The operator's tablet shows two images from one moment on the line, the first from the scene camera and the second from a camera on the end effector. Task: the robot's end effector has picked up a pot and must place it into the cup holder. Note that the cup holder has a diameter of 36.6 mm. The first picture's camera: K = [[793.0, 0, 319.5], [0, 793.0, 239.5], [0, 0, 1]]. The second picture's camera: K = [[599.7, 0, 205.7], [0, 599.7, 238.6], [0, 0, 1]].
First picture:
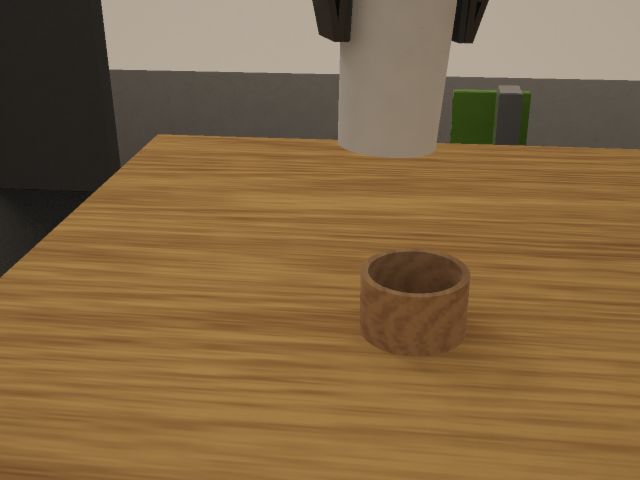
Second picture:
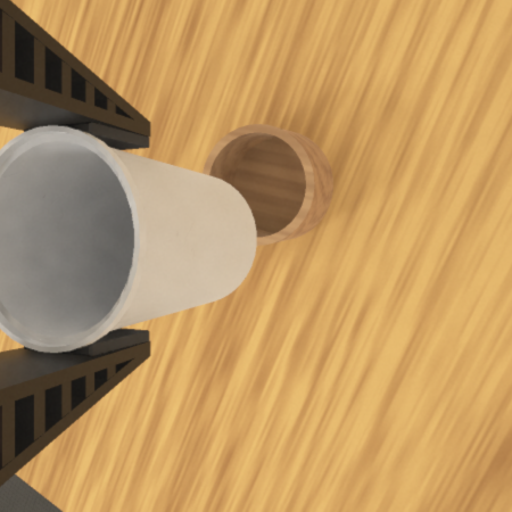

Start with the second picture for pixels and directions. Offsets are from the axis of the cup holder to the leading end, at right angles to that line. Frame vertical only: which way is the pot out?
Toward the bottom

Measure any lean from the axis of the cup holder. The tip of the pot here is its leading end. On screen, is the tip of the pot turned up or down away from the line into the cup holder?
down

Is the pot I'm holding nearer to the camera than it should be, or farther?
It's nearer than it should be.

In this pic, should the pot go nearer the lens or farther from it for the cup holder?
Farther

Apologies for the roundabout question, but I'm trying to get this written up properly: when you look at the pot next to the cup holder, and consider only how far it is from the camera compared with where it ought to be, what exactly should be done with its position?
Move it farther from the camera
